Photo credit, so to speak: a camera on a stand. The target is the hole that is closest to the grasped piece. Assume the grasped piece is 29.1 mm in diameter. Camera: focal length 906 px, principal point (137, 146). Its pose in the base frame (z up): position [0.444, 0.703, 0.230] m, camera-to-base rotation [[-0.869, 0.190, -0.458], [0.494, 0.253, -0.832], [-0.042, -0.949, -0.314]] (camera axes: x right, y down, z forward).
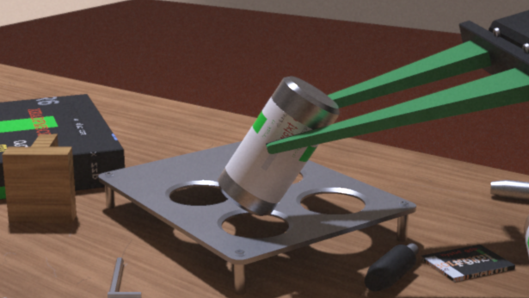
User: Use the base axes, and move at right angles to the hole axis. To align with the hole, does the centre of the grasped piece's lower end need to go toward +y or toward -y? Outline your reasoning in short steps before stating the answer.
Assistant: Move to the right ≈ 5.7 mm, along [-0.81, 0.59, 0.00]
Move away from the viewer ≈ -3.2 mm, along [-0.59, -0.81, 0.00]
y: 5.7 × 0.59 + -3.2 × -0.81 = 6.0 mm
Answer: +y
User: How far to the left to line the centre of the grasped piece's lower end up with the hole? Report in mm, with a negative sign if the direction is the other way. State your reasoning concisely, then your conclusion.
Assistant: Lower end at (242, 199), hole at (255, 222)
Gap along the axis ≈ 10.3 mm
Pushed straight in, it lands at (242, 219)
Its miss has a component of 12.6 px to the left
Scale that way ≈ 2.18 px/mm
Offset = 12.6 / 2.18 = 5.8 mm
Answer: -5.8
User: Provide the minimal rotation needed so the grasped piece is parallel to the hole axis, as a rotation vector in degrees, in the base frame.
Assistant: [18, 27, 0]
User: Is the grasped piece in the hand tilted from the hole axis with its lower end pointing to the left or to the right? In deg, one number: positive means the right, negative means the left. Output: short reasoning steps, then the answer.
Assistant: Lower end at (242, 199)
50 mm back along its center line: (302, 109)
If it were straight, that would be at (241, 93)
The difference has a component of 60.8 px to the right
At about 2.28 px/mm, that's 60.8 / 2.28 = 26.7 mm
Its tail end leans asin(26.7 / 50) = 32° that way, so its lower end points to the left
Answer: -32
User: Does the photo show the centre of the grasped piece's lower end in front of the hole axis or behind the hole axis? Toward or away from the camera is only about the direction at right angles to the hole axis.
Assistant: behind
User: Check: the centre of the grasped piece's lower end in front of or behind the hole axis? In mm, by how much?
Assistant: behind, 3.2 mm
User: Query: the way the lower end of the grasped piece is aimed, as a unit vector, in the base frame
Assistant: [0.44, -0.30, -0.85]
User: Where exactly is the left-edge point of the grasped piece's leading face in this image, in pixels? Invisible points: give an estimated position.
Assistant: (219, 185)
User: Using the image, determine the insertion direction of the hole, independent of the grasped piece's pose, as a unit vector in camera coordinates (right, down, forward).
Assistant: [0.04, 0.95, 0.31]
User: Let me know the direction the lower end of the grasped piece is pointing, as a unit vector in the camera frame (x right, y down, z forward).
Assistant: [-0.49, 0.81, 0.31]
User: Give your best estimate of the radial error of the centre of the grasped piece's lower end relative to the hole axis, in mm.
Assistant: 6.6 mm
